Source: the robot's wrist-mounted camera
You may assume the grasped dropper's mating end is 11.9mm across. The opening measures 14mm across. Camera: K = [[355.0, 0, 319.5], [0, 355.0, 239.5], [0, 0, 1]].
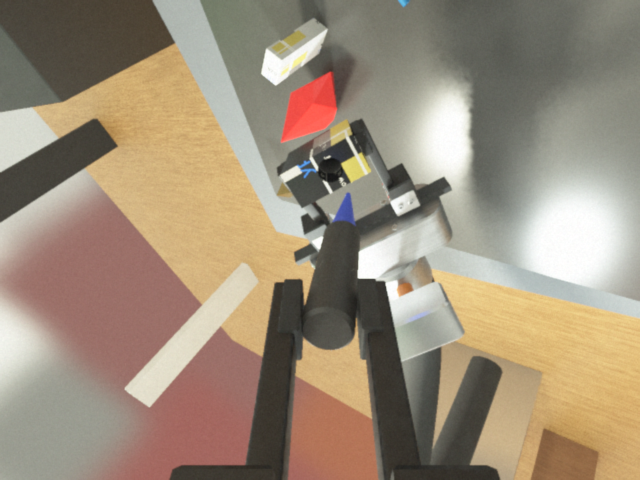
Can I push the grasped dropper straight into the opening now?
Not yet. Tilt the grasped dropper's rear end 6° right, pivoting on its tip. Move the grasped dropper 8 mm left and 10 mm closer to the camera. Then push it straight in.

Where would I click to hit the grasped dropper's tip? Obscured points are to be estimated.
[348, 194]

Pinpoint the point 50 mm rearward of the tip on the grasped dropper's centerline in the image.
[341, 238]

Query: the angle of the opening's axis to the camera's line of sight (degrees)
16°

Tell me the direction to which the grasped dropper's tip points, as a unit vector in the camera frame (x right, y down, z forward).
[0.12, -0.46, 0.88]

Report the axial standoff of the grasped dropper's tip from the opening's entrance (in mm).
14 mm

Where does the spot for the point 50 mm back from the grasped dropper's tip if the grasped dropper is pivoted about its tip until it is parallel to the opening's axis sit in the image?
[355, 238]

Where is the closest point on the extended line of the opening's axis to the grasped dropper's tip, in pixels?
[330, 178]

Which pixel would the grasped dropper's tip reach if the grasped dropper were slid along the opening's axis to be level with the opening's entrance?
[346, 185]
